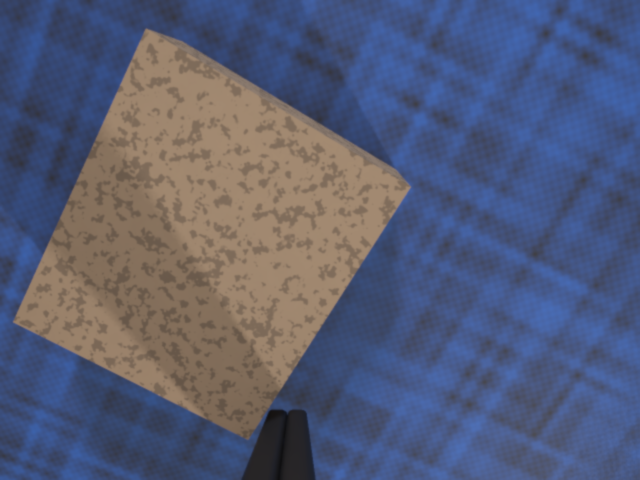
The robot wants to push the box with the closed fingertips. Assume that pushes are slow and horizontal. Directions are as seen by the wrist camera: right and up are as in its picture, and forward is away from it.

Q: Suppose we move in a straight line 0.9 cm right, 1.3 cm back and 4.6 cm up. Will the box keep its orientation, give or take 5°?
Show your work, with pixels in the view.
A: The push goes from (288, 433) to (327, 244).
In the view, it goes mostly up.
The center of mass is at (215, 241). Projected to the push's height, it's at (211, 246).
The push's line passes right of the center of mass.
Pushing up, right of the center of mass, turns it counterclockwise.
Answer: No
